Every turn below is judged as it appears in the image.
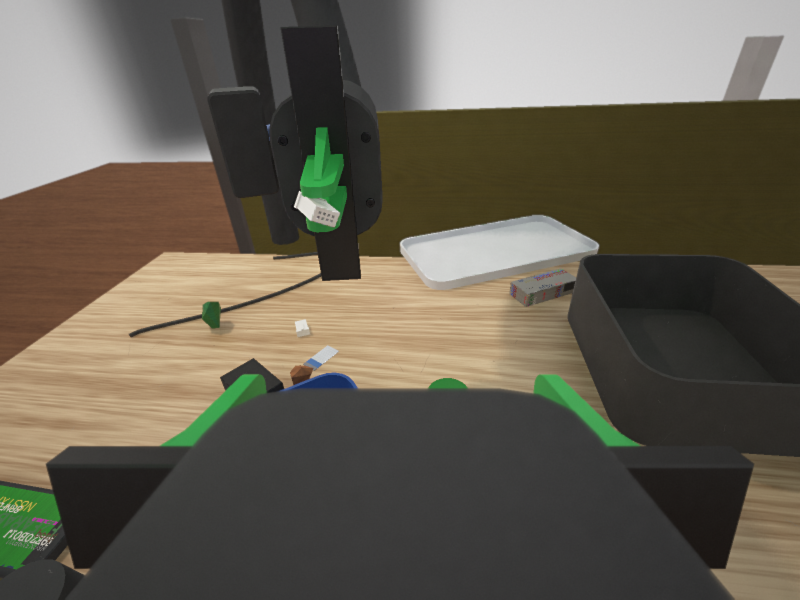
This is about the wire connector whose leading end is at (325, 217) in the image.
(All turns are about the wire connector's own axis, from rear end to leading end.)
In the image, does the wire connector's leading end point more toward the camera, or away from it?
toward
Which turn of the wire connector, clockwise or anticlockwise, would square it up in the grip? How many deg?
anticlockwise, 30 degrees
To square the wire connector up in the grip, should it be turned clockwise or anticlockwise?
anticlockwise
